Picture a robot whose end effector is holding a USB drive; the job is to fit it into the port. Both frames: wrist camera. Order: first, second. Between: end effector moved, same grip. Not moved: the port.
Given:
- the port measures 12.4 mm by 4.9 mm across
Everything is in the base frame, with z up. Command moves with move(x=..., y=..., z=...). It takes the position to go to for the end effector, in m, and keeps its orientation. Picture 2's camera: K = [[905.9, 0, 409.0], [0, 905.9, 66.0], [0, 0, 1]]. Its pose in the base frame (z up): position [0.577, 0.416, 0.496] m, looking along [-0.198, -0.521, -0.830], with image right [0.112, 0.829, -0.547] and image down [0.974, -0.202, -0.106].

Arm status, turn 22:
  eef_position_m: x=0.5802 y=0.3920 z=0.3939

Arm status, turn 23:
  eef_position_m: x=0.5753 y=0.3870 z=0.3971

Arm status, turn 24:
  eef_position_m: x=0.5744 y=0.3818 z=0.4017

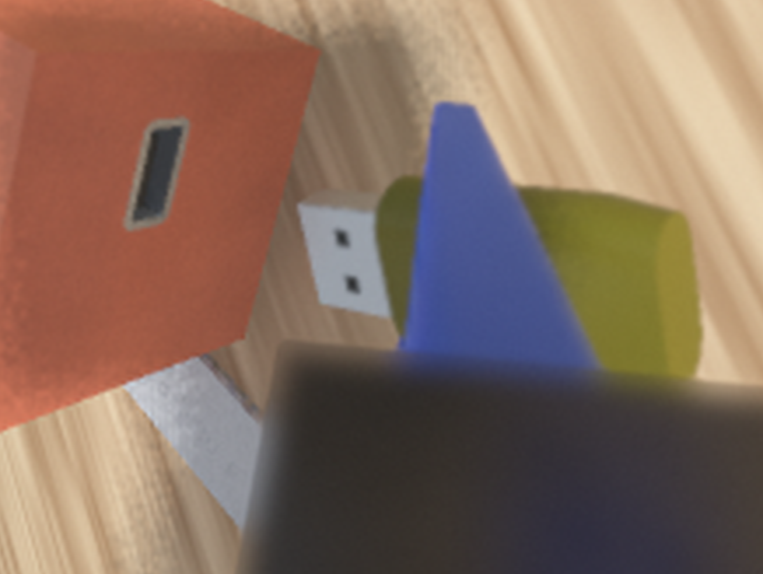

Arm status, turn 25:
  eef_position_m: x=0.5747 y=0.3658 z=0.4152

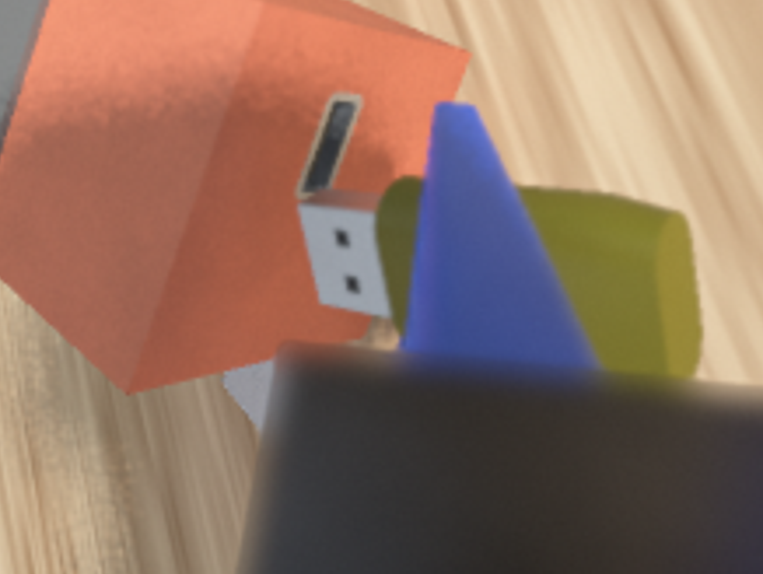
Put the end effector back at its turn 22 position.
move(x=0.5802, y=0.3920, z=0.3939)
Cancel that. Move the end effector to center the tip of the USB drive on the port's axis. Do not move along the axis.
move(x=0.5688, y=0.3695, z=0.4037)
